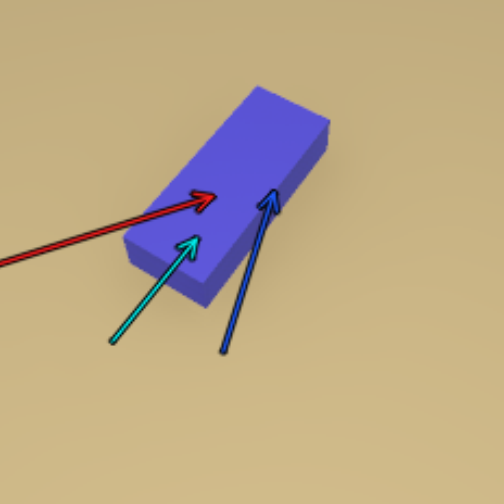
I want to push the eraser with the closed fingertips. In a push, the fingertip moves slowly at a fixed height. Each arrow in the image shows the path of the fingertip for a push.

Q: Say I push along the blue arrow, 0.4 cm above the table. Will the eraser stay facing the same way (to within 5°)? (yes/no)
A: yes
